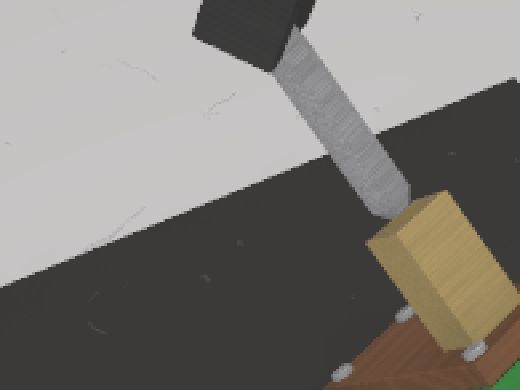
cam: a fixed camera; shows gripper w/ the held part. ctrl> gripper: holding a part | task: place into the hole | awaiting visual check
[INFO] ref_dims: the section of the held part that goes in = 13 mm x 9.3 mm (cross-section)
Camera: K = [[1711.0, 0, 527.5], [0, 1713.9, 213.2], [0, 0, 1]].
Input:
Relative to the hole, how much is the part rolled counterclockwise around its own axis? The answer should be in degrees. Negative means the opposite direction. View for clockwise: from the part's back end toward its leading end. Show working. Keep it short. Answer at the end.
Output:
Across its leading end, its midline runs from [389, 219] to [406, 200]
Matched to the hole, that would run from [389, 219] to [406, 200]
So it's rolled about 0°
Answer: 0
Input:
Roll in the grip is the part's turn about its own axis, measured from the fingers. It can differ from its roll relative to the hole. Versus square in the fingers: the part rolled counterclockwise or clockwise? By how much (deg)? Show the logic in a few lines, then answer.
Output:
Across its leading end, its midline runs from [389, 219] to [406, 200]
Square in the fingers, that would run from [393, 218] to [402, 201]
So it's rolled about 25° clockwise
Answer: Clockwise, 25°
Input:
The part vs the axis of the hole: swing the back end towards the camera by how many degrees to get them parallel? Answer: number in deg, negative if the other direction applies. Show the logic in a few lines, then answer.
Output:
If it were straight, the part would be seen about 79° from end-on
It's seen about 69° from end-on
Its back end leans 79 - 69 = 10° closer to the camera, so its leading end points farther from the camera
Answer: -10
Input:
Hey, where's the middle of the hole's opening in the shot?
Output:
[405, 216]
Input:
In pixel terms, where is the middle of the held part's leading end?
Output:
[398, 210]
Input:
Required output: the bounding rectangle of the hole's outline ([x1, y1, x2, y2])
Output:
[383, 200, 427, 233]
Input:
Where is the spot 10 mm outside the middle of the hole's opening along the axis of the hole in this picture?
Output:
[384, 186]
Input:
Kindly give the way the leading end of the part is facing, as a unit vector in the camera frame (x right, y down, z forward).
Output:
[0.51, 0.76, 0.40]
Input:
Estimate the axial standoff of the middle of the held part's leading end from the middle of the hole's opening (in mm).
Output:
2.5 mm
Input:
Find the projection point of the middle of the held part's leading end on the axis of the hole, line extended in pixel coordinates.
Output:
[400, 208]
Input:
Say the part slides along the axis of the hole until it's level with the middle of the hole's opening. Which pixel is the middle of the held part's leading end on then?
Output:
[403, 217]
